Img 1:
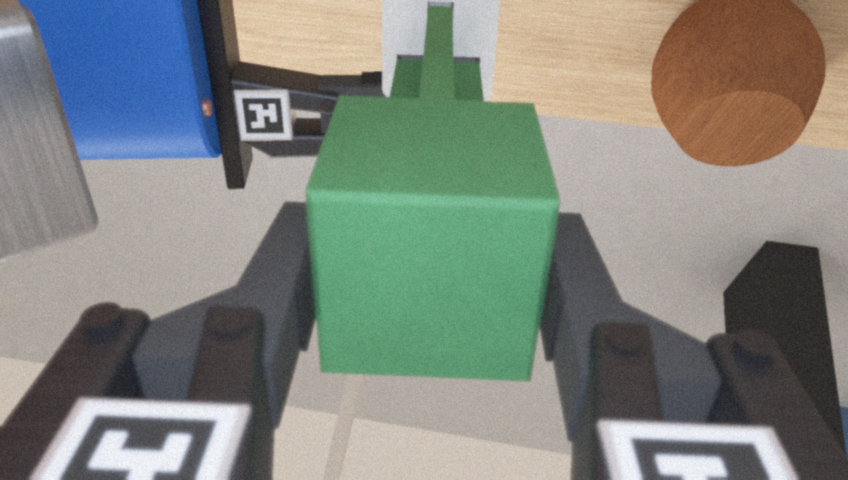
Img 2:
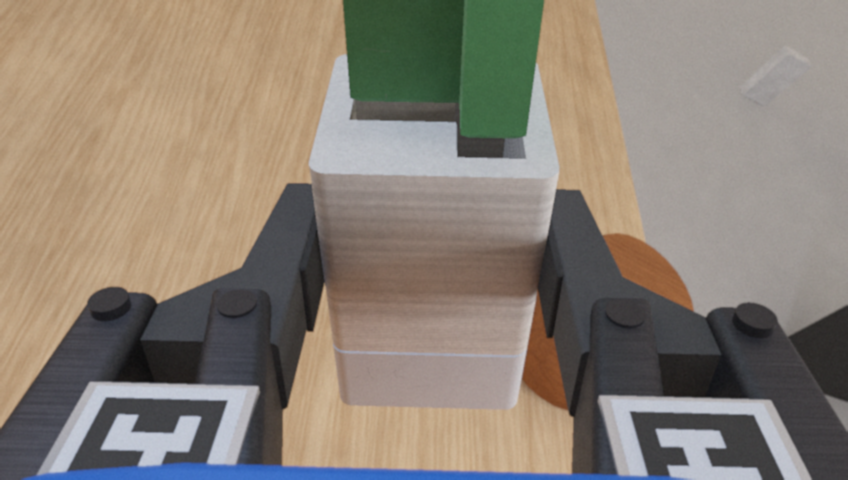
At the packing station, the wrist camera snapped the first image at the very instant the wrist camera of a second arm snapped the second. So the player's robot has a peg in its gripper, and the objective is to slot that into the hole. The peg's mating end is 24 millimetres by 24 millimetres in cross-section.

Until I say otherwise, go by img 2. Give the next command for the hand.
It's lined up and straight, so guide it straight in.
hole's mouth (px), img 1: x=438, y=45
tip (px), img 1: x=438, y=47
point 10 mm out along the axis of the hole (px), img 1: x=438, y=56
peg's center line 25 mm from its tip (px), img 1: x=437, y=78
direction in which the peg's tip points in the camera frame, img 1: [0.03, -0.56, 0.83]
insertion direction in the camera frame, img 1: [0.03, -0.56, 0.83]
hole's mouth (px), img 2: x=435, y=108
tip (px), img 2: x=435, y=94
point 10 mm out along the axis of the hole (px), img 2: x=436, y=45
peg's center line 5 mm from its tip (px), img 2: x=436, y=63
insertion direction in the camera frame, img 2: [-0.01, 0.74, 0.67]
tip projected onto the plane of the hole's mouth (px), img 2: x=435, y=108
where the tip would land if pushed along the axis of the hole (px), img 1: x=438, y=45
